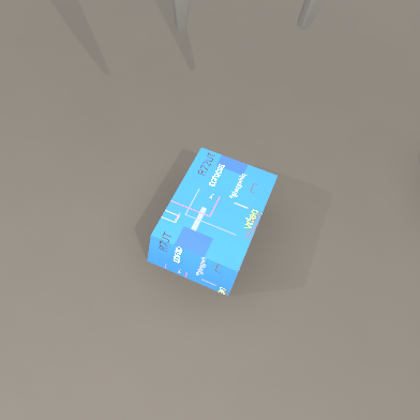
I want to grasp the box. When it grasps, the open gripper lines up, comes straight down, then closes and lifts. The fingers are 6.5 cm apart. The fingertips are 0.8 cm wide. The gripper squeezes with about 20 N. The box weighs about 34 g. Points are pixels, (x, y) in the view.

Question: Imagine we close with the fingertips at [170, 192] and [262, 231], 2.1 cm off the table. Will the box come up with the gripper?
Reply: Yes.
